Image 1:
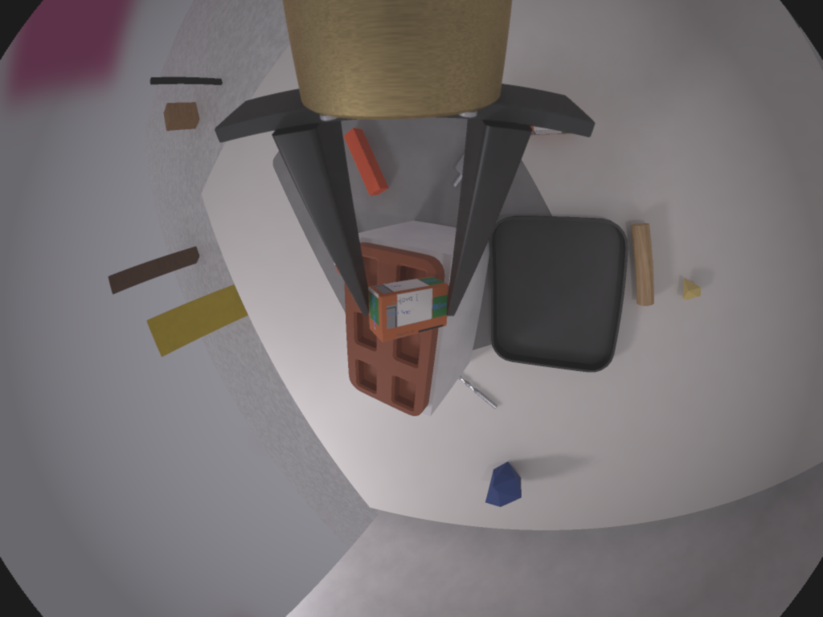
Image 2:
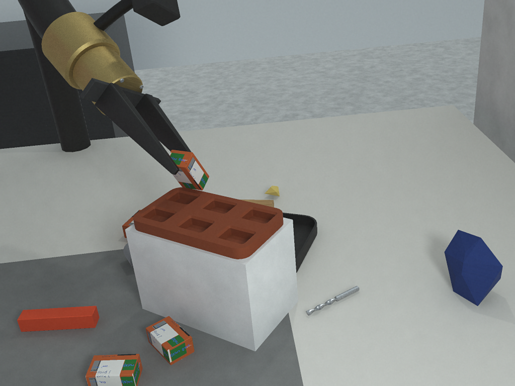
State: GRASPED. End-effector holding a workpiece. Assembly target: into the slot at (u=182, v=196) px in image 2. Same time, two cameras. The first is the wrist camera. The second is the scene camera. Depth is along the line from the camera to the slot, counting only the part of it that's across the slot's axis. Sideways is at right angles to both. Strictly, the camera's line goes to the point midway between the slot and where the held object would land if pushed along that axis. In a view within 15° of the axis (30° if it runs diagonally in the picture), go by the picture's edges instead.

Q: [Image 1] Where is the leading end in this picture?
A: [439, 300]

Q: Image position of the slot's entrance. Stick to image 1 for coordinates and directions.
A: [410, 288]

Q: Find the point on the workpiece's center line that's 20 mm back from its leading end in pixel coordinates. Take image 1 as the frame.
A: [411, 306]

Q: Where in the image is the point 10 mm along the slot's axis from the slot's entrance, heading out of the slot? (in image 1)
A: [402, 293]

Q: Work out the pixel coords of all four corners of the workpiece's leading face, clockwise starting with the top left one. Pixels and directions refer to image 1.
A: [431, 275], [449, 284], [446, 326], [430, 315]

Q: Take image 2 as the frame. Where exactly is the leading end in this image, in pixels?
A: [195, 181]

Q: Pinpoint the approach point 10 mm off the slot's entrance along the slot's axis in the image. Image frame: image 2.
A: [181, 188]

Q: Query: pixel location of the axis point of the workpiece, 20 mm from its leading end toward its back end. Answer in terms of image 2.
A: [187, 171]

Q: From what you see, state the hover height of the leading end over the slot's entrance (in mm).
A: 6.6

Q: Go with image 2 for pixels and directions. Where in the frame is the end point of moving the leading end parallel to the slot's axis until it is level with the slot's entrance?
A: [196, 187]

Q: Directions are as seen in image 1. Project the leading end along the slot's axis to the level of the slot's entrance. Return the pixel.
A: [443, 297]

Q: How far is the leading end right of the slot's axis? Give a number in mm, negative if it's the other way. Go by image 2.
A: 16.3

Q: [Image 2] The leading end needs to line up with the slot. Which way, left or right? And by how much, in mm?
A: 16.3 mm left

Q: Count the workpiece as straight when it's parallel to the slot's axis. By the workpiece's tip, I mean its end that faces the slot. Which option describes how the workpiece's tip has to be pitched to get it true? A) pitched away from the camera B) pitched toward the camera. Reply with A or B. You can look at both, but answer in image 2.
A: B

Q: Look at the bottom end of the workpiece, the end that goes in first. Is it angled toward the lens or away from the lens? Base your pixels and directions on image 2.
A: away

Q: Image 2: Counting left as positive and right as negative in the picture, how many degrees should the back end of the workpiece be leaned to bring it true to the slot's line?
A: -19.1°

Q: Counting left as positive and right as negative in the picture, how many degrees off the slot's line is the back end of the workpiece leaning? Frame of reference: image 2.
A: 19.1°

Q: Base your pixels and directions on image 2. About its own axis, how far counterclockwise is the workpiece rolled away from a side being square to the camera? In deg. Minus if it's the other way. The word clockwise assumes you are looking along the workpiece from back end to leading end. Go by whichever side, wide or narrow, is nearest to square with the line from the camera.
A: 35.9

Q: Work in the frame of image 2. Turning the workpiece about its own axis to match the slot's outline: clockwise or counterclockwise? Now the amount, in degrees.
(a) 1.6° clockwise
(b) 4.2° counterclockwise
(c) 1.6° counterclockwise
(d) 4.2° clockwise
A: d

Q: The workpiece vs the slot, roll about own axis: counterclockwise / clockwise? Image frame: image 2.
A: counterclockwise

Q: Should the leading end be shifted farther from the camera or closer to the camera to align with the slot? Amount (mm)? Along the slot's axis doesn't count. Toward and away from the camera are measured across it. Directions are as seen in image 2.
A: 18.2 mm closer

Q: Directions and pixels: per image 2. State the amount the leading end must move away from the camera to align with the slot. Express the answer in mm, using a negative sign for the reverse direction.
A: -18.2

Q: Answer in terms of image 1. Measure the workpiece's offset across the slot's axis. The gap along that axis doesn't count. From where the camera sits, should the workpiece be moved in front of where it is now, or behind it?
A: behind
